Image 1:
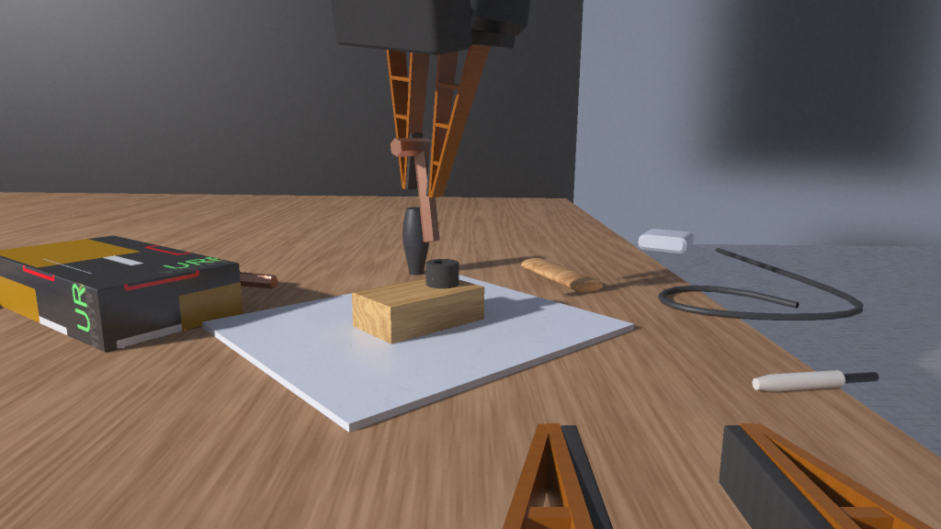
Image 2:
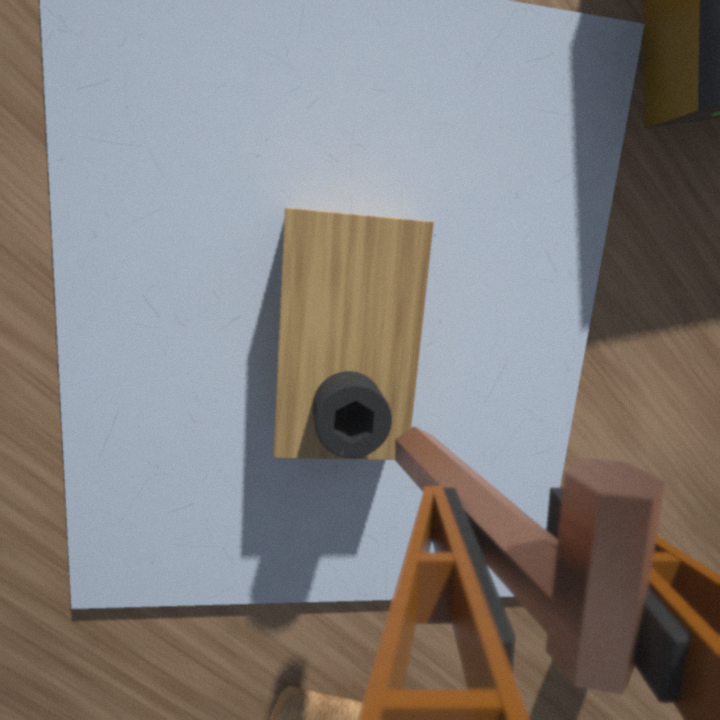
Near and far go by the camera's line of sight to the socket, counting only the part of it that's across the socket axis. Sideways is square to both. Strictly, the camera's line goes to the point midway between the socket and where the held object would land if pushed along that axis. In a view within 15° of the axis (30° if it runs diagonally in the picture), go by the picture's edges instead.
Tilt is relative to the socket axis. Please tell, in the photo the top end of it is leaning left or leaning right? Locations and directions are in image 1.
left
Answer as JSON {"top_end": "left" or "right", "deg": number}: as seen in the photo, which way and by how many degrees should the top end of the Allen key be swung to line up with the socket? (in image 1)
{"top_end": "right", "deg": 6}
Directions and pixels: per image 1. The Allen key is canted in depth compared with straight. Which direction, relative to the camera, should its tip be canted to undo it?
Away from the camera
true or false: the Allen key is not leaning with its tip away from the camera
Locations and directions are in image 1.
true
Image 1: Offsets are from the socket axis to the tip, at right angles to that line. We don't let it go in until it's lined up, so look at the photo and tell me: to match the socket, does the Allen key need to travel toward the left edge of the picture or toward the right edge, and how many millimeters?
Toward the right edge, 5.8 mm
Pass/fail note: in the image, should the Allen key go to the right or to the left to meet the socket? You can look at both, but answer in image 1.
To the right
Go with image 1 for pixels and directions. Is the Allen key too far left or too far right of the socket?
left
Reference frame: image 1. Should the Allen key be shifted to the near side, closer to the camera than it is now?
Yes
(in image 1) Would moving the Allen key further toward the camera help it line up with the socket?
Yes
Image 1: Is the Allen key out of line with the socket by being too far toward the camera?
No
